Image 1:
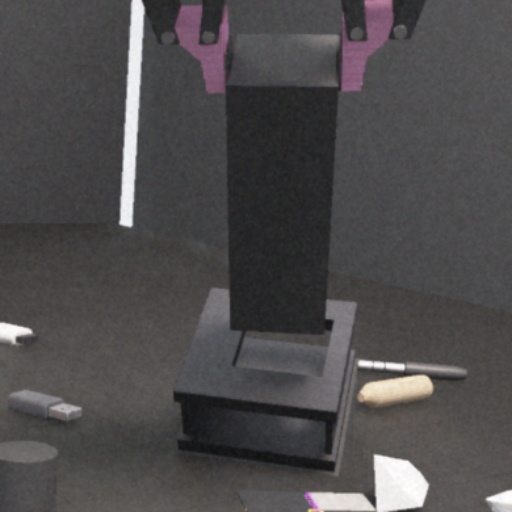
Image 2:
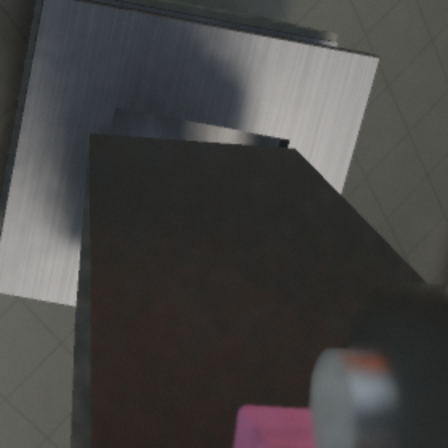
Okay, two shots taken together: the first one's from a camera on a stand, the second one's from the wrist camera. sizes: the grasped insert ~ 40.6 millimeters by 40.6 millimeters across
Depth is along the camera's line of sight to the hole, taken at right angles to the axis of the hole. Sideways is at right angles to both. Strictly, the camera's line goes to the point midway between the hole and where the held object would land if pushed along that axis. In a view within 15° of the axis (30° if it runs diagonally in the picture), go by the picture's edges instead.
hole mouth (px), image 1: x=283, y=342
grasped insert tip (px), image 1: x=279, y=304
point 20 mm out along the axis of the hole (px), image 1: x=283, y=308
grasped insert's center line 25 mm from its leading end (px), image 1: x=280, y=260
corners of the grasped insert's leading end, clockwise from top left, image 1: x=239, y=276, x=323, y=279, x=321, y=335, x=233, y=330
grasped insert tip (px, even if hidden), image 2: x=180, y=235
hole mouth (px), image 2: x=183, y=207
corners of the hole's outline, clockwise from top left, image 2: x=115, y=107, x=290, y=139, x=247, y=302, x=80, y=273
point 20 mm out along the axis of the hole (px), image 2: x=196, y=235
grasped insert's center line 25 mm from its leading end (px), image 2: x=195, y=284
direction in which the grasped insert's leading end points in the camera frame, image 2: [0.05, -0.26, 0.96]
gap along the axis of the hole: 25.8 mm
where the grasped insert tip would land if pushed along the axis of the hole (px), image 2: x=165, y=199
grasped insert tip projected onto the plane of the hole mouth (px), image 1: x=279, y=348

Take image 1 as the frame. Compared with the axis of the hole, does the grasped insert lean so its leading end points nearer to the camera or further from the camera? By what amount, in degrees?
2° further

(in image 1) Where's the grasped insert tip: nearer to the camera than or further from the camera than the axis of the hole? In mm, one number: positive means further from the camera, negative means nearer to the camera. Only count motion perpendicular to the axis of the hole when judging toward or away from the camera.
-4.3

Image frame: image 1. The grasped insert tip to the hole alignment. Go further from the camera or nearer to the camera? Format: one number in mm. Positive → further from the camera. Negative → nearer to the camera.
4.3

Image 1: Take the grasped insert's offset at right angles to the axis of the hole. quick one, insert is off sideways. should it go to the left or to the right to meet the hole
to the right

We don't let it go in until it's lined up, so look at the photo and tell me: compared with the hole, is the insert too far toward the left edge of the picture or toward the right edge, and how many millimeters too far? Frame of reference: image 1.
Toward the left edge, 2.1 mm

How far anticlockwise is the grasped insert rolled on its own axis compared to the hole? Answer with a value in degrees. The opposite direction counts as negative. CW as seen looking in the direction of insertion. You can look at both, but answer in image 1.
7

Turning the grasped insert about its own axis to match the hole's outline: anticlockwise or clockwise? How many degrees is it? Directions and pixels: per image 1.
7° clockwise

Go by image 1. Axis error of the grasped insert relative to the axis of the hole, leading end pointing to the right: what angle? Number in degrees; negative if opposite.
-1

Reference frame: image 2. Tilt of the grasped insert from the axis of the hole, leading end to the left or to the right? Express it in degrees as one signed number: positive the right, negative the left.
2
